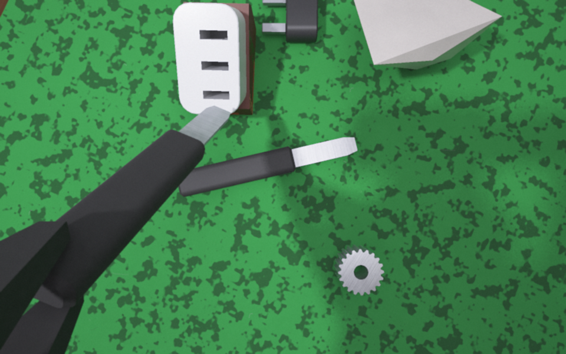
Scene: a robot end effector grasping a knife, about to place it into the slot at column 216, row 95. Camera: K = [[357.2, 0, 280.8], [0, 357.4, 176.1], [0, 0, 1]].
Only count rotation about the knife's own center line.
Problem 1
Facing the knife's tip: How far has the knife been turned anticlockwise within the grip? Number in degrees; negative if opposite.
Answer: 19.8
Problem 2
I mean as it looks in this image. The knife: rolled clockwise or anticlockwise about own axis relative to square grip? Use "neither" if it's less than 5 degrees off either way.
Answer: Clockwise
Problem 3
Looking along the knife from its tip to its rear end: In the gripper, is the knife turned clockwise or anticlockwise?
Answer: Anticlockwise
